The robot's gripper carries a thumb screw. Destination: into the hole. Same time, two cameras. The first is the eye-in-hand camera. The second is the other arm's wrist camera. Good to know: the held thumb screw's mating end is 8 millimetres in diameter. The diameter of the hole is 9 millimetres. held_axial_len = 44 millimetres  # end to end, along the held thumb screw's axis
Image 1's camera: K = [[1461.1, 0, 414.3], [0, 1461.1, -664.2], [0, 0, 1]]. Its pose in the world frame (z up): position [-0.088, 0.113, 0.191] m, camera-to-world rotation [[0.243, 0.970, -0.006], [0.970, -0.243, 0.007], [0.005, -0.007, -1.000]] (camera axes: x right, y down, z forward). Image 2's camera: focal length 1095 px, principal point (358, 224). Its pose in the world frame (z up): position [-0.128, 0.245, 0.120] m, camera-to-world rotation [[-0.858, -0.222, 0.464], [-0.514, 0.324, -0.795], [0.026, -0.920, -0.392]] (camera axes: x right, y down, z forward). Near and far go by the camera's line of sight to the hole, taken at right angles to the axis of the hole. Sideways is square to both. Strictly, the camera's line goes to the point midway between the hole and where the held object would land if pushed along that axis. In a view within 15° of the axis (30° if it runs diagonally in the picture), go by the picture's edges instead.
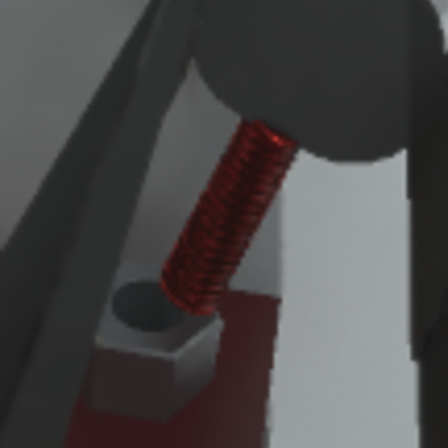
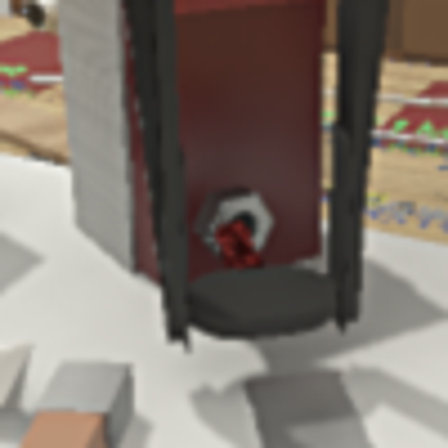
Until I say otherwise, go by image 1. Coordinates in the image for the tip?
(187, 291)
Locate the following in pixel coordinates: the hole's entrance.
(149, 305)
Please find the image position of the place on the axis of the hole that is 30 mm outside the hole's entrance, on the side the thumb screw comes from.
(192, 52)
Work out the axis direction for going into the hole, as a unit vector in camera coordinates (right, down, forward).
[-0.17, 0.99, -0.01]
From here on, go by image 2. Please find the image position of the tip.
(231, 235)
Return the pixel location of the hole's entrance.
(241, 228)
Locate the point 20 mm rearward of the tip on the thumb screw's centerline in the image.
(249, 274)
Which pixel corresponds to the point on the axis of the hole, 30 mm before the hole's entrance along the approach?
(312, 276)
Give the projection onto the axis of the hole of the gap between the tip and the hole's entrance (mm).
2.5
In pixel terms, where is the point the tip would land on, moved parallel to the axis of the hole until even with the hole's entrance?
(226, 231)
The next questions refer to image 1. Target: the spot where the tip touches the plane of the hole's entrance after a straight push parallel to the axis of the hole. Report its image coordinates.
(183, 312)
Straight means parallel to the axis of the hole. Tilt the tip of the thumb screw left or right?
Right
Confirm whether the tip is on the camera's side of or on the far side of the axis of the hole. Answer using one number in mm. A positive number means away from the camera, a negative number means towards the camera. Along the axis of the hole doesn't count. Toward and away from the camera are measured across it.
-0.4
